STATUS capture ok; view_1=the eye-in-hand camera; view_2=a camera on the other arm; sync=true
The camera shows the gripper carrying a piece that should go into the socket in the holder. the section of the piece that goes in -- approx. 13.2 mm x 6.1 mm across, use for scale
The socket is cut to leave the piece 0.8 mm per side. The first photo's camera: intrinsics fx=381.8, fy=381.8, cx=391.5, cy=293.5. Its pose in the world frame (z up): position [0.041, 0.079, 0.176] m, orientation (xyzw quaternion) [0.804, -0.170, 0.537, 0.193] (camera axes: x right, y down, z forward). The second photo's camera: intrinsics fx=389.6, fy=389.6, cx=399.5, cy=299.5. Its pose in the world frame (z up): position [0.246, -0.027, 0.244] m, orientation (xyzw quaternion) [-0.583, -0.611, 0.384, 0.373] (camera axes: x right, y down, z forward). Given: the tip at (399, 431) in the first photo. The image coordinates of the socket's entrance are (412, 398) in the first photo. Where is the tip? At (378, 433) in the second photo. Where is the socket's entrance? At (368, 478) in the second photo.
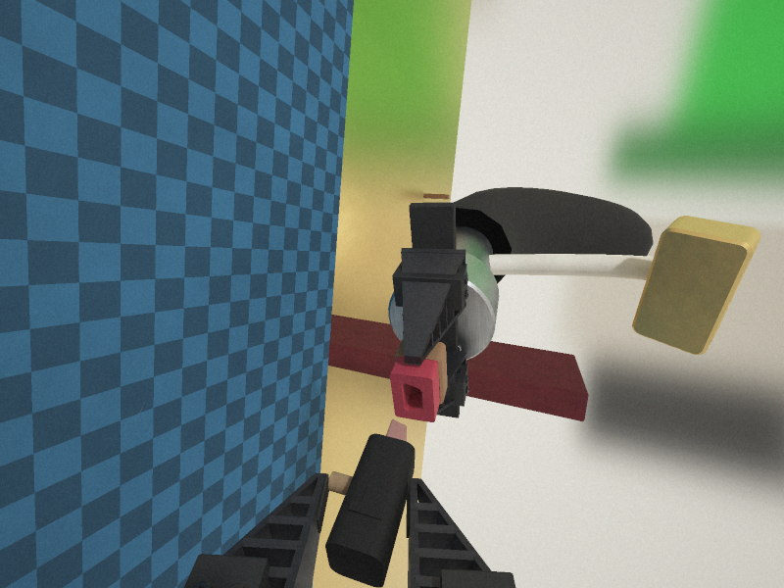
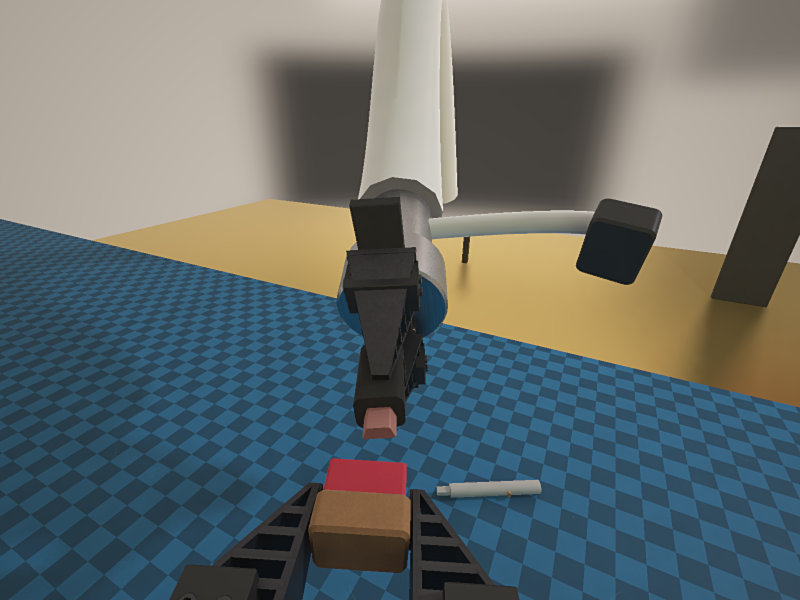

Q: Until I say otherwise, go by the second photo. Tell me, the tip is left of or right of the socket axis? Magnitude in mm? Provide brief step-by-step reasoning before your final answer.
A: Tip at (378, 433), socket at (368, 478)
Gap along the axis ≈ 19.7 mm
Pushed straight in, it lands at (373, 479)
Its miss has a component of 5.2 px right
Scale that way ≈ 2.94 px/mm
Offset = 5.2 / 2.94 = 1.8 mm
=> 1.8 mm right

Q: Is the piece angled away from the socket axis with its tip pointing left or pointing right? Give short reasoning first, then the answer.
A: Tip at (378, 433)
20 mm back along its center line: (380, 396)
If it were straight, that would be at (382, 396)
The difference has a component of 2.2 px left
At about 2.33 px/mm, that's 2.2 / 2.33 = 0.9 mm
Its rear end leans asin(0.9 / 20) = 3° that way, so its tip points right
=> Right

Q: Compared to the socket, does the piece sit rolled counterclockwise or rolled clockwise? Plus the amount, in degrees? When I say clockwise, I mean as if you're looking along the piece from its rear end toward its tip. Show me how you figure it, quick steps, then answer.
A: Across its tip, its midline runs from (362, 434) to (394, 432)
Matched to the socket, that would run from (362, 432) to (394, 433)
So it's rolled about 7° clockwise
=> 7° clockwise
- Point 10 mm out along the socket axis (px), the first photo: (406, 416)
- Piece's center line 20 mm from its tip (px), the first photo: (383, 479)
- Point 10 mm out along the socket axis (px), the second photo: (371, 453)
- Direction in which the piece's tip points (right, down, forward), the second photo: [0.01, 0.50, -0.87]
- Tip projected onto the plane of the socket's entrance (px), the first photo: (412, 395)
